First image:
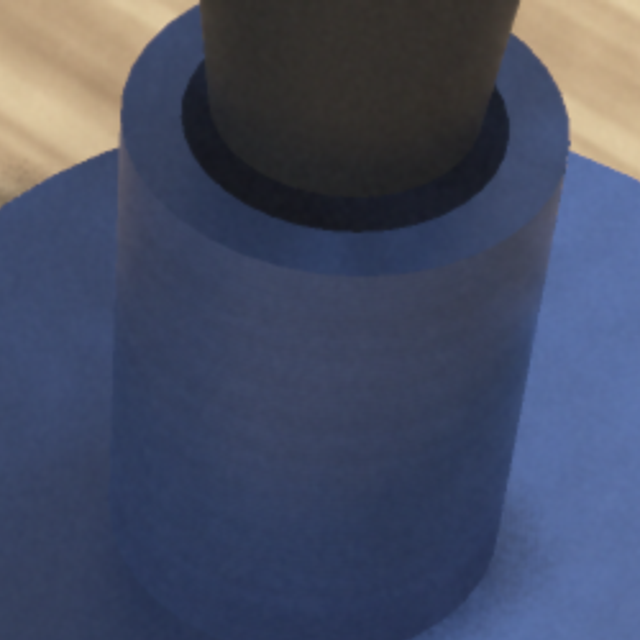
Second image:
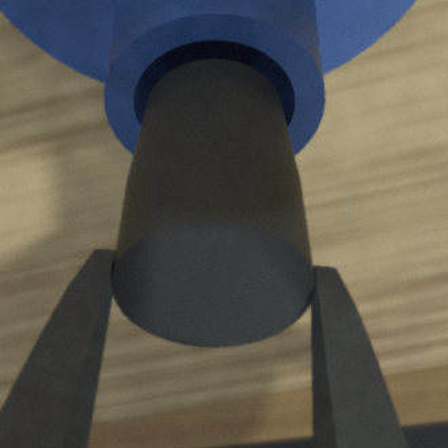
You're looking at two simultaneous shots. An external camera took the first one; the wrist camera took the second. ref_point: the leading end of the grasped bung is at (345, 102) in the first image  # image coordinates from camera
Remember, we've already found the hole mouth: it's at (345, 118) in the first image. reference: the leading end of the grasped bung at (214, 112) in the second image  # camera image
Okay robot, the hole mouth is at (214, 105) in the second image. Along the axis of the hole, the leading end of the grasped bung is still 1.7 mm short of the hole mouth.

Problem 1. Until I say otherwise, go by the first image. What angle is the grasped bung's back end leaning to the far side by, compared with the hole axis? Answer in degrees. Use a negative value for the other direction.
0
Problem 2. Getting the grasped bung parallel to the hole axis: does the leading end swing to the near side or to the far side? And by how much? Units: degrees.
0°
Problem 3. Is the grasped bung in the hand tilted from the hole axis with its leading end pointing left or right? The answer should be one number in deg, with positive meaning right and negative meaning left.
0
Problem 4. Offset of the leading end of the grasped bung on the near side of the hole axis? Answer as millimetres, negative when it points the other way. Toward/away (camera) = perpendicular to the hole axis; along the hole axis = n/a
0
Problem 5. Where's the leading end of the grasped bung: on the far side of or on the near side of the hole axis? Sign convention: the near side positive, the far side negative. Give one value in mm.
0
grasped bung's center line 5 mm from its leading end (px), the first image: (350, 54)
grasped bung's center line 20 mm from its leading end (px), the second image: (213, 199)
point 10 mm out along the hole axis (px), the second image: (213, 145)
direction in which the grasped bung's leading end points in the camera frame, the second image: [0.03, -0.72, 0.69]
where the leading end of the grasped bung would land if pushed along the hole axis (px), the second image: (214, 105)
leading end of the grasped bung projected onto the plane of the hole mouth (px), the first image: (344, 118)
